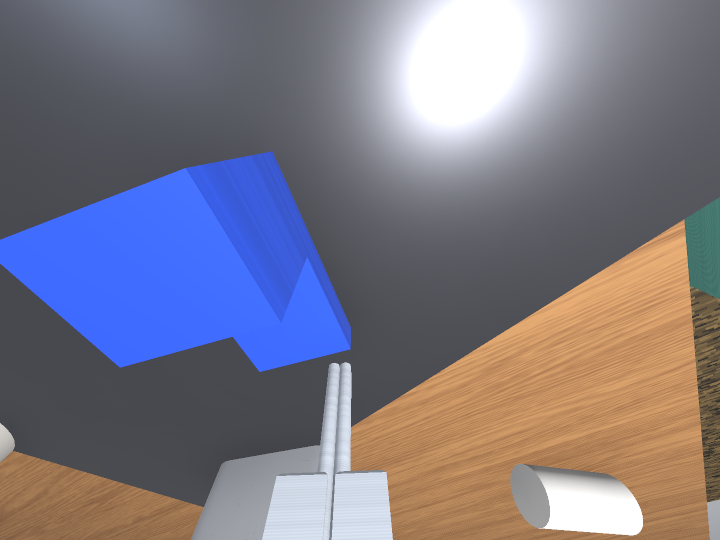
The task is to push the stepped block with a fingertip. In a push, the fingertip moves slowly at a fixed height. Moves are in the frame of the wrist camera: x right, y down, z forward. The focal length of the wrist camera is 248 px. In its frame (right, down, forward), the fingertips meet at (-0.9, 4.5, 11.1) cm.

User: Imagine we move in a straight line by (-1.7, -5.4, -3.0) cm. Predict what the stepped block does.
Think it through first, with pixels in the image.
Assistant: The push goes from (340, 369) to (281, 243).
In the image, it goes mostly up.
The center of mass is at (235, 268). Projected to the push's height, it's at (232, 271).
The push's line passes right of the center of mass.
Pushing up, right of the center of mass, turns it counterclockwise.
Answer: It slides, and turns counterclockwise by about 20° (seen from above).

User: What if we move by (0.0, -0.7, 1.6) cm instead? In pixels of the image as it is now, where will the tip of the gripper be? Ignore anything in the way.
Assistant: (342, 343)
